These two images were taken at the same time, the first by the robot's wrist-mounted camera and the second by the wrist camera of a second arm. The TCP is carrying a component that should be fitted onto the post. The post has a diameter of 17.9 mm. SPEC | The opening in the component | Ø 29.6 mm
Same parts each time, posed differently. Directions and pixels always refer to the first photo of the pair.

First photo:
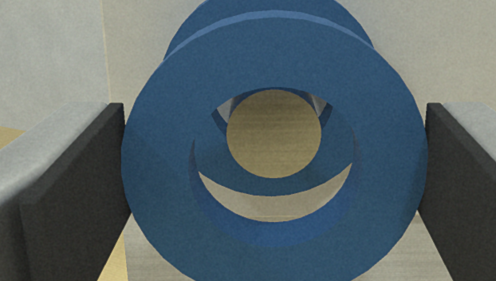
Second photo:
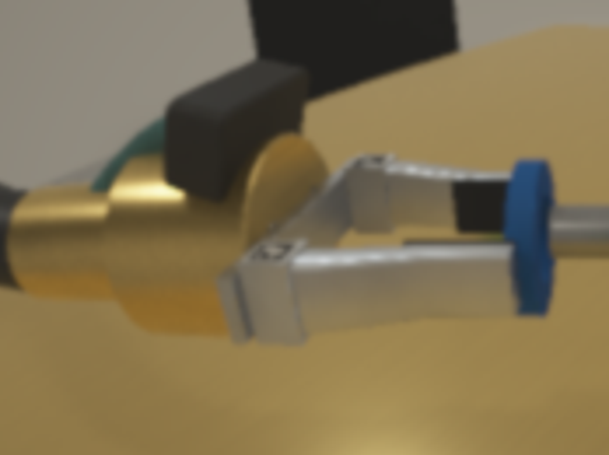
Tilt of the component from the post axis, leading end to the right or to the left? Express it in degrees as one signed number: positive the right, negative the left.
0
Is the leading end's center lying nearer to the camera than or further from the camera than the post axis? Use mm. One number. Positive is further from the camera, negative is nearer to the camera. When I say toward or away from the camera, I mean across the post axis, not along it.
+2.2
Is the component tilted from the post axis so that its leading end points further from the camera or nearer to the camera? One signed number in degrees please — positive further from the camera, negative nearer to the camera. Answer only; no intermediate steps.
+1

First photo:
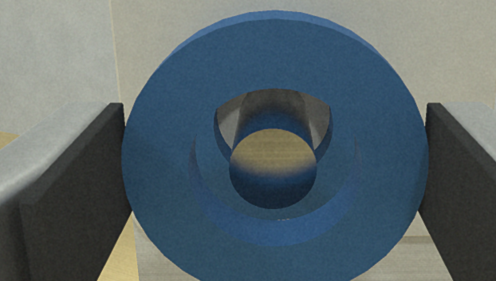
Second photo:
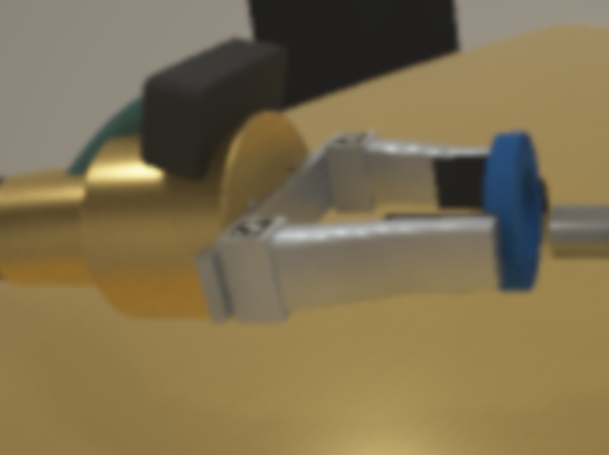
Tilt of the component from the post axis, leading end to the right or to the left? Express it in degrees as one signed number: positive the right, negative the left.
0
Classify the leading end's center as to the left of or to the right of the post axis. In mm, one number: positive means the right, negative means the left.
+0.4
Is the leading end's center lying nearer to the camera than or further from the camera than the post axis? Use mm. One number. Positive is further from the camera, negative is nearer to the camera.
-7.4
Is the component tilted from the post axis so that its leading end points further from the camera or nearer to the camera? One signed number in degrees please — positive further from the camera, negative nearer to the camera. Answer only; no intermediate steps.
-1
